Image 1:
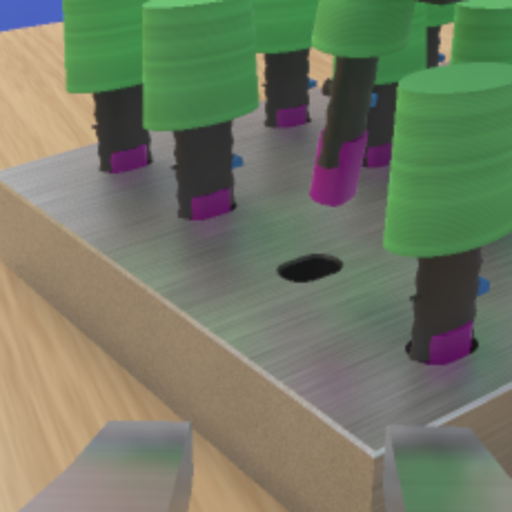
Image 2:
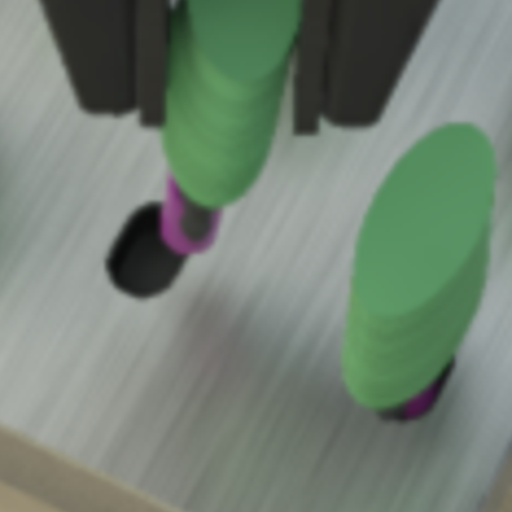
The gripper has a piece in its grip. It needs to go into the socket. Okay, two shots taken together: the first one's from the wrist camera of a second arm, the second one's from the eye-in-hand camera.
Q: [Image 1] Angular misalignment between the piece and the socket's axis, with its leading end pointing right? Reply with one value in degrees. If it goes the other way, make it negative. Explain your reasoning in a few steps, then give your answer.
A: Leading end at (332, 195)
20 mm back along its center line: (362, 33)
If it were straight, that would be at (335, 30)
The difference has a component of 27.5 px right
At about 9.17 px/mm, that's 27.5 / 9.17 = 3.0 mm
Its rear end leans asin(3.0 / 20) = 9° that way, so its leading end points left
So: -9

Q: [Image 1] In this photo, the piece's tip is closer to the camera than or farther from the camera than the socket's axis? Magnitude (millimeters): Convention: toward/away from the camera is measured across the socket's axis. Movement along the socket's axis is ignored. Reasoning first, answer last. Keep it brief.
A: Image 1: leading end at (332, 195), socket at (310, 267)
Image 2: leading end at (190, 215), socket at (151, 249)
Let g be the gap along the axis, d the offset away from image 1's camera, and s the offset to the right in image 1
s ≈ 2.6 mm
In image 1 it looks 8.6 mm out along the axis: 0.89 g + 0.46 d - 0.01 s = 8.6
In image 2 it looks 2.2 mm out along the axis: 0.39 g + 0.89 d + 0.25 s = 2.2
Solving: g = 11.4 mm, d = -3.2 mm
So: Closer, 3.2 mm

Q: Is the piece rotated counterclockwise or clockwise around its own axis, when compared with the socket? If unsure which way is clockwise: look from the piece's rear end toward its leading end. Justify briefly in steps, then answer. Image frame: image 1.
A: Across its leading end, its midline runs from (316, 189) to (349, 201)
Matched to the socket, that would run from (321, 188) to (344, 203)
So it's rolled about 25° counterclockwise
So: Counterclockwise

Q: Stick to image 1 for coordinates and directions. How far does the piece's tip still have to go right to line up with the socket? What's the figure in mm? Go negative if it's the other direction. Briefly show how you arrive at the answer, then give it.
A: Leading end at (332, 195), socket at (310, 267)
Gap along the axis ≈ 11.4 mm
Pushed straight in, it lands at (330, 280)
Its miss has a component of 20.8 px right
Scale that way ≈ 8.04 px/mm
Offset = 20.8 / 8.04 = 2.6 mm
So: -2.6
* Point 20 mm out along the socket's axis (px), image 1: (311, 117)
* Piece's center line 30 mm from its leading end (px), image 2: (235, 19)
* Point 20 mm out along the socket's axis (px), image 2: (137, 146)
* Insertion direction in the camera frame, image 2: [0.02, 0.41, 0.91]
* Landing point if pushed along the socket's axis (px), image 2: (195, 270)

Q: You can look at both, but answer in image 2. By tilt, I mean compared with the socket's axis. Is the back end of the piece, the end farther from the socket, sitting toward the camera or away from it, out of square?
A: Away from it

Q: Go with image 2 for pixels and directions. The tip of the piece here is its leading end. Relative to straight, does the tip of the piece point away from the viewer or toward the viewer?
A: toward
